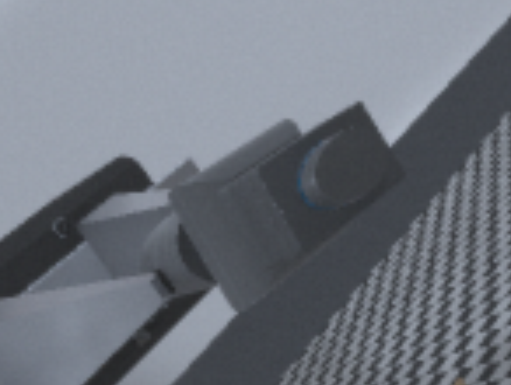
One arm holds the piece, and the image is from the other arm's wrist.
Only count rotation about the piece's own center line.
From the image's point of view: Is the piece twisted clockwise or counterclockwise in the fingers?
clockwise
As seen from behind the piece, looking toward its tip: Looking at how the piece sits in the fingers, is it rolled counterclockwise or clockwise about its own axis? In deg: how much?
counterclockwise, 7°
